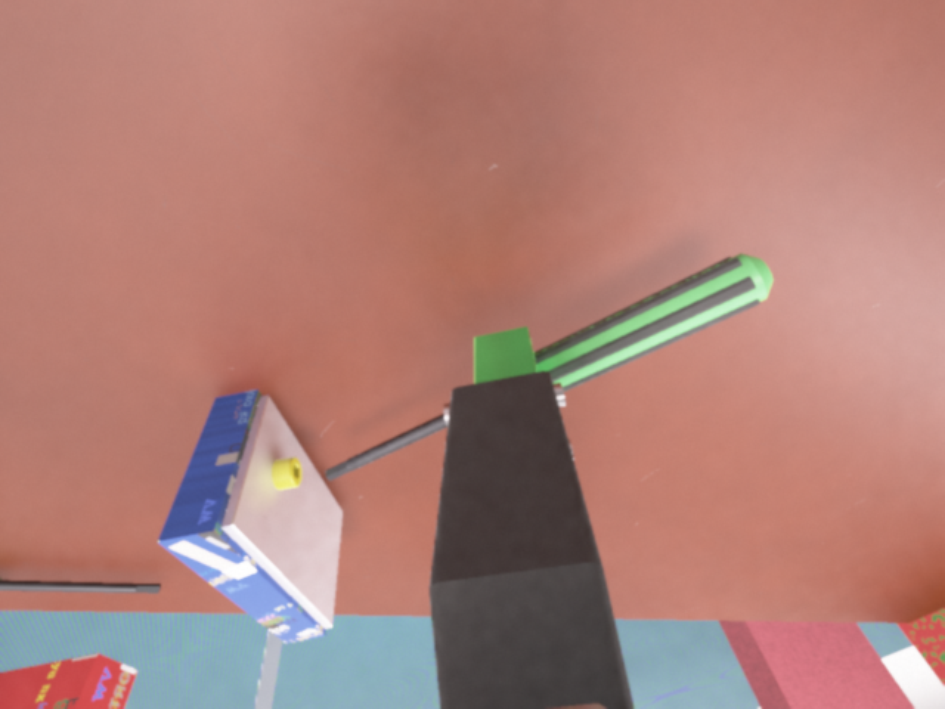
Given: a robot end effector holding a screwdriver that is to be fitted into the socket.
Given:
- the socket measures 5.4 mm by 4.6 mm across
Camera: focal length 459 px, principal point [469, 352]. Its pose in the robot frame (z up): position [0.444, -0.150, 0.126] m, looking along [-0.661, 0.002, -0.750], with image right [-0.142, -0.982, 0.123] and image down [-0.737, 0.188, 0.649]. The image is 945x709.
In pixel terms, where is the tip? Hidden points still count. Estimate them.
[328, 475]

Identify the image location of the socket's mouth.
[296, 471]

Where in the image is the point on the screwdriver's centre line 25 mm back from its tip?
[384, 448]

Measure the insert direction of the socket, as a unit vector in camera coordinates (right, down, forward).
[-0.98, 0.19, 0.00]

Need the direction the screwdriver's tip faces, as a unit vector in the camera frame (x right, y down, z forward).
[-0.84, 0.43, 0.32]

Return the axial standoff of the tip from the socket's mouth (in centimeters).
1.1

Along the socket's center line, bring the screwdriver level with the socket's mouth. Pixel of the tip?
[298, 480]

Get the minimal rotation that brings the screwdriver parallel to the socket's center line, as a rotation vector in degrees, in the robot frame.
[3, 0, -24]

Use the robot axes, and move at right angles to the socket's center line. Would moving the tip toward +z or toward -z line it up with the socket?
-z

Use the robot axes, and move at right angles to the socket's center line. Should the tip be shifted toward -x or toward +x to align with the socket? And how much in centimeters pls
0.3 cm +x

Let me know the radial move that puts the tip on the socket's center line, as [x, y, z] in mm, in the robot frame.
[2.6, 0.0, -2.3]

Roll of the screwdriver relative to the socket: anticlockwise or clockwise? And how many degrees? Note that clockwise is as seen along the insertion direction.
Hard to tell from this view: somewhere between 27° clockwise and 25° anticlockwise. A closer look or another angle would help.

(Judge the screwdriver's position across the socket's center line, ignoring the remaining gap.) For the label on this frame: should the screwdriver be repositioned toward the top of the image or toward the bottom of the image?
Top

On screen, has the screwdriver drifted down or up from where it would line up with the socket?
Down

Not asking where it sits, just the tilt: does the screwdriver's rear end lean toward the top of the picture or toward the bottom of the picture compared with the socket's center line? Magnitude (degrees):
12° up

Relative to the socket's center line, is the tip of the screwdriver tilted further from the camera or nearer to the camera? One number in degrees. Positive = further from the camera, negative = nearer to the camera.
22

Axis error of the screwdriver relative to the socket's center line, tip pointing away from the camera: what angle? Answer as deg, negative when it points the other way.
22
